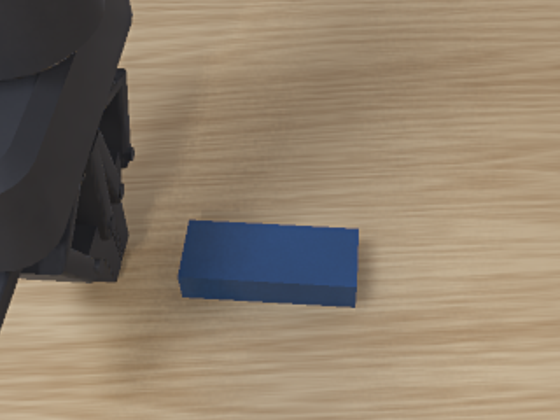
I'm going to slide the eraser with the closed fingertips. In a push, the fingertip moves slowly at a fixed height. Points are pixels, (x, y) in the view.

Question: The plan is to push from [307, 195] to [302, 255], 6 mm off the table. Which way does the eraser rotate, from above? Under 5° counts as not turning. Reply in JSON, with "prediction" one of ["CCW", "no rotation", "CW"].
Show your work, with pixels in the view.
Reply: In the view, it goes mostly down.
The center of mass is at [270, 263].
The push's line passes right of the center of mass.
Pushing down, right of the center of mass, turns it clockwise.
Answer: {"prediction": "CW"}
